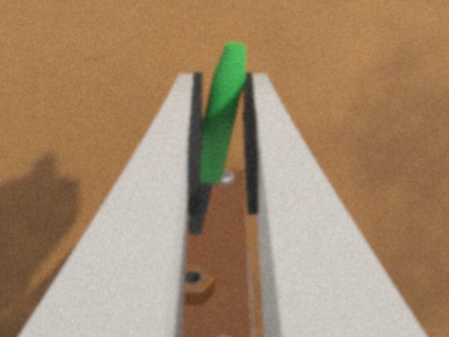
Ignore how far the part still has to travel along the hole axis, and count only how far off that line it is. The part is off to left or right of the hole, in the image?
Right
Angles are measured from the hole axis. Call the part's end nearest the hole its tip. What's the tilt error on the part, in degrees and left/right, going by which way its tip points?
12° left
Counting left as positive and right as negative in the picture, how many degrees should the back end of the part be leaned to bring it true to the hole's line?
12°
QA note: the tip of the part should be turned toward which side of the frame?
Right
